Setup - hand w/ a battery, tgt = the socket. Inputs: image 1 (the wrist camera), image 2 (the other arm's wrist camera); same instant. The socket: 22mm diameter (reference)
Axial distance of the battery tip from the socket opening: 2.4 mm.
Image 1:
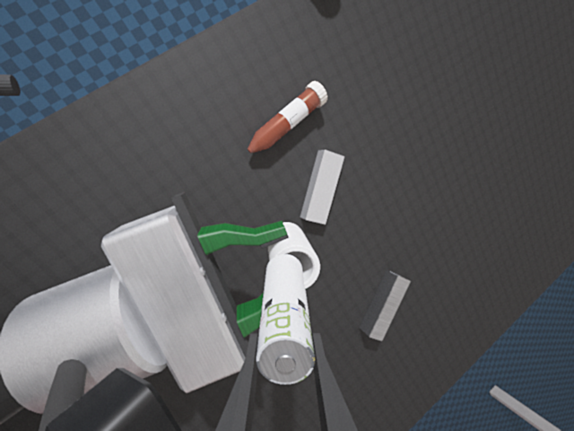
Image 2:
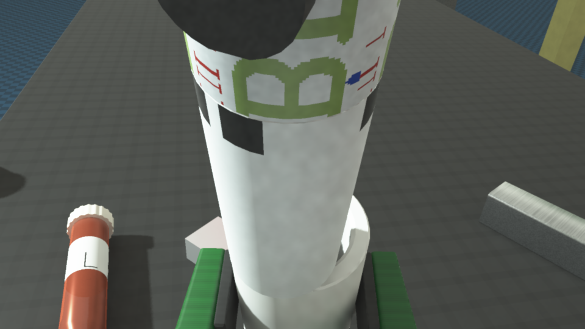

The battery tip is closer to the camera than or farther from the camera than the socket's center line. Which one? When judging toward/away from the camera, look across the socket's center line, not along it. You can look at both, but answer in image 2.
Closer

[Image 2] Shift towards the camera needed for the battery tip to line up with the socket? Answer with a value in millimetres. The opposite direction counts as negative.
-6.5

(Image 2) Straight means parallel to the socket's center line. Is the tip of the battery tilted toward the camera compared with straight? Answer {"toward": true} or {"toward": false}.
{"toward": false}

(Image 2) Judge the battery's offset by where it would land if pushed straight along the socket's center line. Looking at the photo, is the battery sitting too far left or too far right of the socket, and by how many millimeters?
Too far left, 2.9 mm

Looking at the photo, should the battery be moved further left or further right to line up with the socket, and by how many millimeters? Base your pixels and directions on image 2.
Further right, 2.9 mm

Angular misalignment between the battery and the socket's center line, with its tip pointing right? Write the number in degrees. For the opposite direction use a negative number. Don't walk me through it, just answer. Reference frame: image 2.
-1

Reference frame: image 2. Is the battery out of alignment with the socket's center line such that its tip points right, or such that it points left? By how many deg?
Left, 1°
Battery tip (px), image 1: (284, 270)
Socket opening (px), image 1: (295, 268)
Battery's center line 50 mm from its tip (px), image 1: (285, 325)
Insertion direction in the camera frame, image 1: [-0.09, -0.23, 0.97]
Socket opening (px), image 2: (298, 225)
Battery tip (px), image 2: (283, 246)
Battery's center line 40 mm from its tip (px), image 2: (286, 102)
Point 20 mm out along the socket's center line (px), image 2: (299, 160)
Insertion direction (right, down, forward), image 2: [0.00, 0.67, 0.74]
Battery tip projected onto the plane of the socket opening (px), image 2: (284, 252)
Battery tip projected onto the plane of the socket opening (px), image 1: (284, 268)
